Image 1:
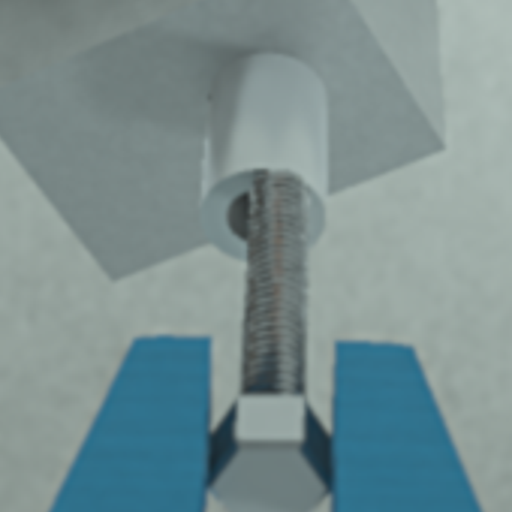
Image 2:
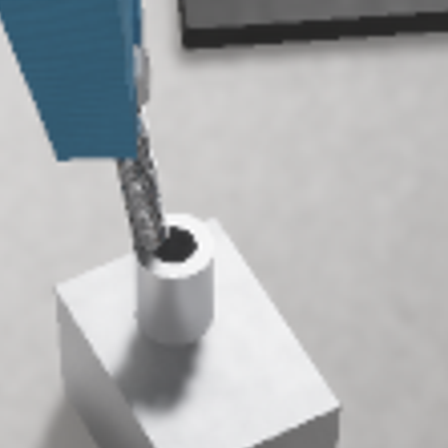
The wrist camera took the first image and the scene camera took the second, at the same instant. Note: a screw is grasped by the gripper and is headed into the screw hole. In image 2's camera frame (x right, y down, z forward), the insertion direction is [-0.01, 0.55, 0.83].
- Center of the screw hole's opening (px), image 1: (262,217)
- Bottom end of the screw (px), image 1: (280,192)
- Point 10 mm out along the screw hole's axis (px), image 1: (258,323)
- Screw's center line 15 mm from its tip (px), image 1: (274,335)
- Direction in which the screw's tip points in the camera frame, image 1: [0.02, -0.47, 0.88]
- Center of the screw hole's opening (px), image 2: (173,245)
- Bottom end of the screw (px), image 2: (150,234)
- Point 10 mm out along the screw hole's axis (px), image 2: (172,187)
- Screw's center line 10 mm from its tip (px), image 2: (138,176)
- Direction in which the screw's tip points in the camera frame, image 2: [0.09, 0.55, 0.83]
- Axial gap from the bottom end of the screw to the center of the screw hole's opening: 0 mm
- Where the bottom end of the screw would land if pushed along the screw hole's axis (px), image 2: (150,236)
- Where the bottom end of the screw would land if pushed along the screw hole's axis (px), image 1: (280,189)
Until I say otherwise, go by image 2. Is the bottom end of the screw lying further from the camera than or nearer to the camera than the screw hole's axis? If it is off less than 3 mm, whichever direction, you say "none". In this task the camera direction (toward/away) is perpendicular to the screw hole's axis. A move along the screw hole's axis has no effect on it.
none
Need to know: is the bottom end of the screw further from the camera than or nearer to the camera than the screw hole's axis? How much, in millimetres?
1 mm further
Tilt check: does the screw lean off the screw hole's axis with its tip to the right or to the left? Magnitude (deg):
6.2° right
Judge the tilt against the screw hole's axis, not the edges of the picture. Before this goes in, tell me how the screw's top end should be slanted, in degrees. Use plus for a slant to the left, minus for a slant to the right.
-6.2°
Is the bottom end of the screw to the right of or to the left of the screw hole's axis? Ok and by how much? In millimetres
2 mm left
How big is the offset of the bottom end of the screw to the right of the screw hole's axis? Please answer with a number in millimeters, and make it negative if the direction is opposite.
-2
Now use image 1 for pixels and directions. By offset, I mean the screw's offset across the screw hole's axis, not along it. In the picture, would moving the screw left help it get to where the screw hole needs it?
Yes
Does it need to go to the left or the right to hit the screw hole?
left
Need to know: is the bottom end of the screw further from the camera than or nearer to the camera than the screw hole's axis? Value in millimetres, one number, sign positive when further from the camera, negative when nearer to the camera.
-3
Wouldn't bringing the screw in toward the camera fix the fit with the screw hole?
No
